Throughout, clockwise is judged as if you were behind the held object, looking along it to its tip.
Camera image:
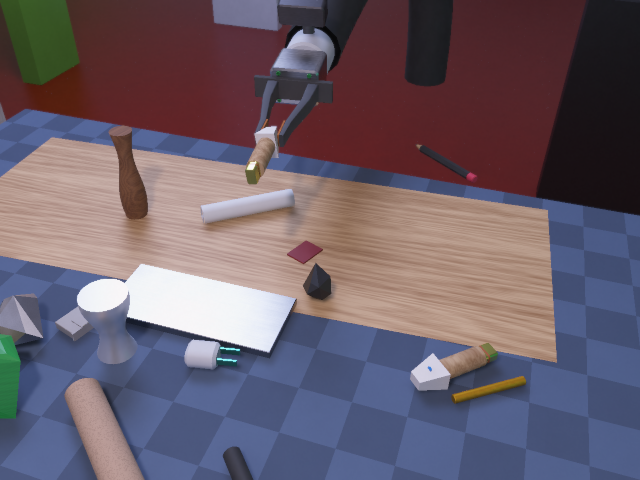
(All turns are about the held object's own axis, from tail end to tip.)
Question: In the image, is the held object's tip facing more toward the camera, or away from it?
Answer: toward
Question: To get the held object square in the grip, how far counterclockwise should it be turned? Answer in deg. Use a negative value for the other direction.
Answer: 7
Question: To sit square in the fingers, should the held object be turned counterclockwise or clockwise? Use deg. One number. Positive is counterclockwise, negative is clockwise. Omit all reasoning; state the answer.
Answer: 7
